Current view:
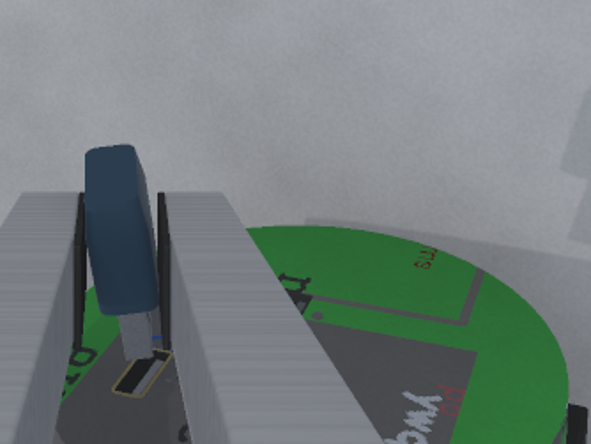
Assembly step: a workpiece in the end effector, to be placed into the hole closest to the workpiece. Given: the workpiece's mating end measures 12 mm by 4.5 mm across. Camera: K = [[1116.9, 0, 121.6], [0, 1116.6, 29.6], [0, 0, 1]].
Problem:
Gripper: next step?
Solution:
Swing the workpiece's rear end 3° right and 10° away from the camera, pivoting on its tip. Roll it 27° clockwise, as seen from its rear end. Shift the workpiece 0.7 mm towards the camera. Then guide it straight in.
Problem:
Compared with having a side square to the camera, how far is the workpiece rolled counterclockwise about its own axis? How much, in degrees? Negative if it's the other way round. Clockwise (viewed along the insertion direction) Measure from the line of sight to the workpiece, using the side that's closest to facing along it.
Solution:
-5
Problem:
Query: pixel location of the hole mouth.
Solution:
(142, 371)
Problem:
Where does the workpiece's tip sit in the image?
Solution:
(138, 333)
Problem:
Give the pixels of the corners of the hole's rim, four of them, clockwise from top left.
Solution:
(145, 348), (170, 353), (139, 396), (113, 390)
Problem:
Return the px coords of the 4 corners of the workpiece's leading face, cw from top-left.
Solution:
(123, 309), (150, 306), (153, 358), (125, 361)
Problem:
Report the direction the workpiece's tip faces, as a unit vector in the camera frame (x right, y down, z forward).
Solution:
[0.14, 0.87, 0.47]
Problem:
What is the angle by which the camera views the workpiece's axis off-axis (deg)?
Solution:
47
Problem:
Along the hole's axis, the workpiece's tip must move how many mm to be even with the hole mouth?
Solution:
6.9 mm
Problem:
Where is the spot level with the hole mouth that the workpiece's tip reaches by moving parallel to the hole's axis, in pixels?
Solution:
(141, 369)
